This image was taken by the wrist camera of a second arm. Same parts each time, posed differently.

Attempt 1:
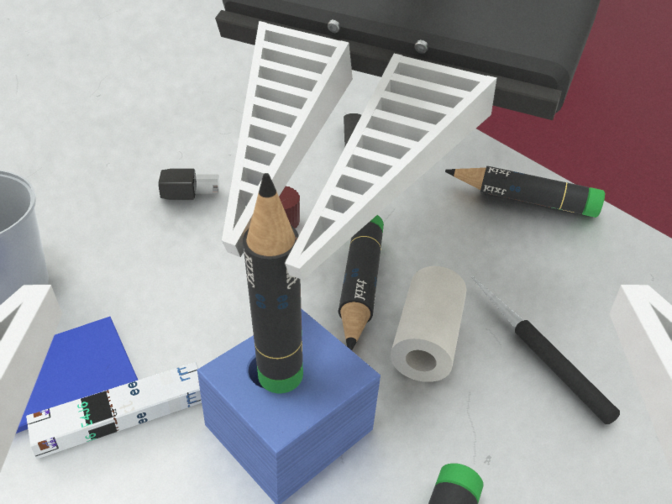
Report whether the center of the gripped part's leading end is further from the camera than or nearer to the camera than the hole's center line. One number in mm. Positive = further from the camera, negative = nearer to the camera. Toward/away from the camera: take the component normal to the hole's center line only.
-5.3
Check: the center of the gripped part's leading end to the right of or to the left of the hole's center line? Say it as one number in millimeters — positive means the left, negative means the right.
-3.2
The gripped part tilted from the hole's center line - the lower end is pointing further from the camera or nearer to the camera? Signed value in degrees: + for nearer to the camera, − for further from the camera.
-4
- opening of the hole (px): (272, 368)
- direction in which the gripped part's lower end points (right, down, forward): [-0.02, 0.71, 0.70]

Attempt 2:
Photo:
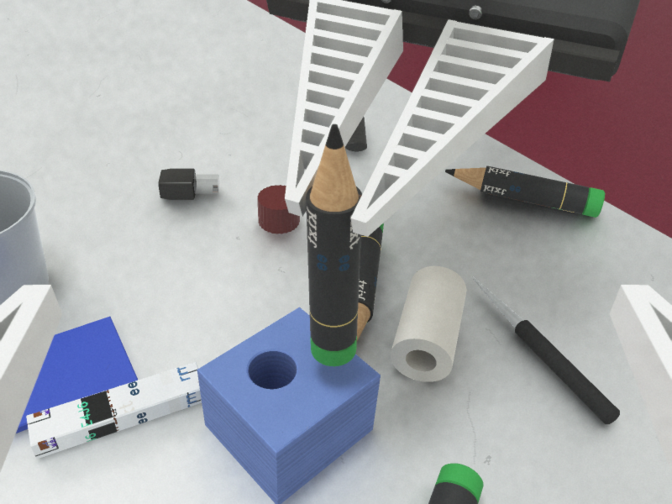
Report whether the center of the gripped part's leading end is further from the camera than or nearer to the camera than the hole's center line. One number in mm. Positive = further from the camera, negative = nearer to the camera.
-1.7
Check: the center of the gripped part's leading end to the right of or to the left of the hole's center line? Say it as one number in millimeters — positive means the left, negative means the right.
-23.8
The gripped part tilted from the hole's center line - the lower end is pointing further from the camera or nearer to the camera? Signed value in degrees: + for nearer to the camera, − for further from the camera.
-1
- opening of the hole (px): (272, 368)
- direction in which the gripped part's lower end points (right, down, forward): [-0.01, 0.74, 0.67]

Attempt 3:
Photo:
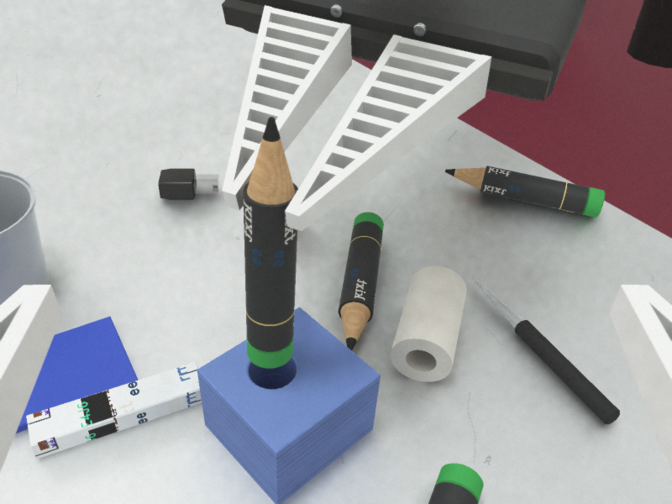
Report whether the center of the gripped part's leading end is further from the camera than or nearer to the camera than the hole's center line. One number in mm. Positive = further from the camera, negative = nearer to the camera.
-1.9
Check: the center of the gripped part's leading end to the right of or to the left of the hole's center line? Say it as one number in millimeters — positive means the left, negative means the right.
0.8
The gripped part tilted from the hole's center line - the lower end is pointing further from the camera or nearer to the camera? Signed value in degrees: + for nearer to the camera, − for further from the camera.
2
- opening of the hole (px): (272, 368)
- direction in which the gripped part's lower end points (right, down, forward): [-0.07, 0.78, 0.62]

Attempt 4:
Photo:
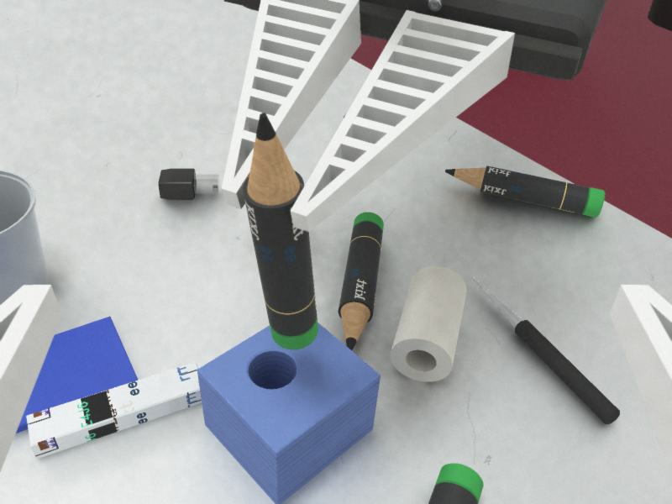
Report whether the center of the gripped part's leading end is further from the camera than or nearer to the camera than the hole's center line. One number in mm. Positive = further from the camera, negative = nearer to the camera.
-2.7
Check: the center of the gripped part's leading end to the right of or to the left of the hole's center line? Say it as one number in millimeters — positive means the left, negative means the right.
-8.8
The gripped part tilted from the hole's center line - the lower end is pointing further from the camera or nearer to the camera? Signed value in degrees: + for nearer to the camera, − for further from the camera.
-8
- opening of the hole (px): (272, 368)
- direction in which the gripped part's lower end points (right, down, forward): [0.03, 0.65, 0.76]
